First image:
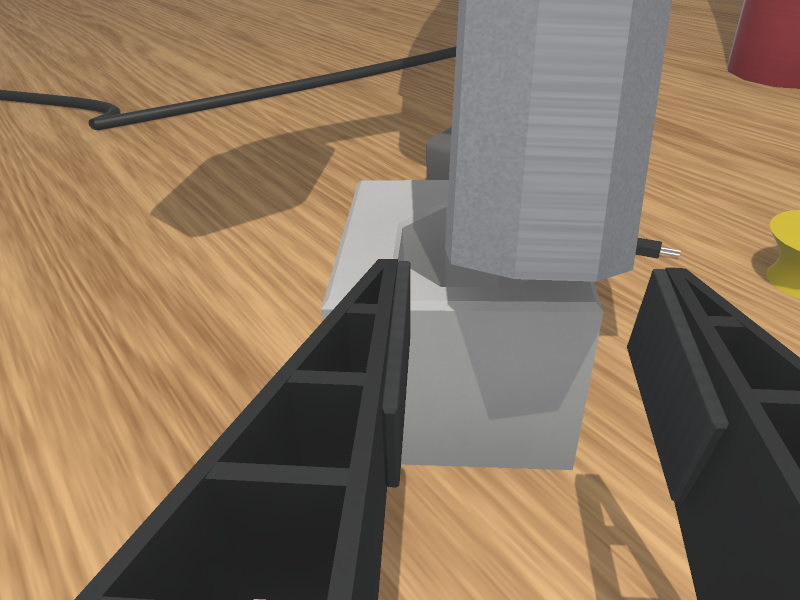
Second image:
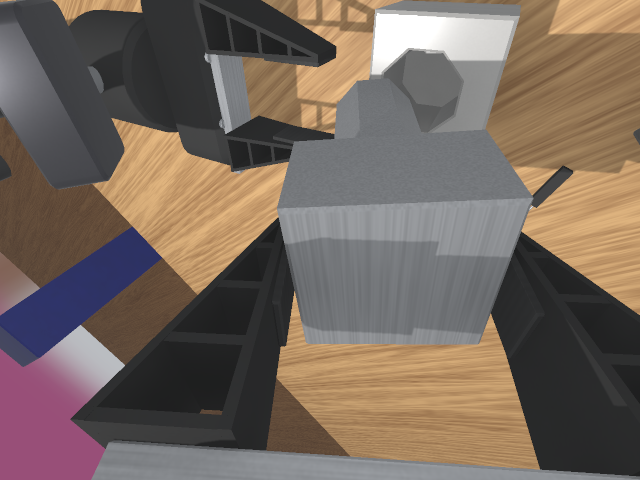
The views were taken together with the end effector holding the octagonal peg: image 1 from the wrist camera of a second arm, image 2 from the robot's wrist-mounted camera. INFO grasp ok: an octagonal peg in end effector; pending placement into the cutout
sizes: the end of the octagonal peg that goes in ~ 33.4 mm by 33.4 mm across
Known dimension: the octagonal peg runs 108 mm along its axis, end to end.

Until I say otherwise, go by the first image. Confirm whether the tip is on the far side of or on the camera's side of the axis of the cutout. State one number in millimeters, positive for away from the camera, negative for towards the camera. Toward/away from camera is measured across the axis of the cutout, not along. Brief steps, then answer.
The first image: tip at (533, 258), cutout at (475, 239)
The second image: tip at (372, 116), cutout at (418, 94)
Let g be the gap along the axis, d the offset away from the first image's camera, and s the offset to the right in the first image
s ≈ 12.1 mm
In the first image it looks -3.4 mm out along the axis: 0.85 g + 0.52 d - 0.03 s = -3.4
In the second image it looks -10.3 mm across the axis (right is positive): 0.9 d + 0.44 s = -10.3
Solving: g = 7.0 mm, d = -17.4 mm
Answer: -17.4

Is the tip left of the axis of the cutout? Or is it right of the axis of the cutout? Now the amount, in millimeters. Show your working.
Tip at (533, 258), cutout at (475, 239)
Gap along the axis ≈ 7.0 mm
Pushed straight in, it lands at (531, 288)
Its miss has a component of 57.8 px right
Scale that way ≈ 4.76 px/mm
Offset = 57.8 / 4.76 = 12.1 mm
Answer: Right, 12.1 mm

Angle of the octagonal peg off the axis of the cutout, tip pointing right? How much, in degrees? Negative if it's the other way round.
-1

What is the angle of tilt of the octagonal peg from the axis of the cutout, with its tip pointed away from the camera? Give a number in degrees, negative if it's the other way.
-21
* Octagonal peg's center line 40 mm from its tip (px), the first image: (555, 35)
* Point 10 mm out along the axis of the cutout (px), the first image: (477, 200)
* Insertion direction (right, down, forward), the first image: [0.05, 0.80, 0.60]
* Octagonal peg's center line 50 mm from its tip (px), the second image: (379, 169)
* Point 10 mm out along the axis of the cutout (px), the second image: (413, 100)
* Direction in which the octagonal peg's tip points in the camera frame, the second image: [0.06, -0.66, 0.74]
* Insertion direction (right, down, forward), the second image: [0.42, -0.57, 0.71]
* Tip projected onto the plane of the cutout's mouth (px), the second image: (376, 111)

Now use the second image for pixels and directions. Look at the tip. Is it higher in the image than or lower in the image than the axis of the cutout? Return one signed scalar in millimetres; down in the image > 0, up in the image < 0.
10.5
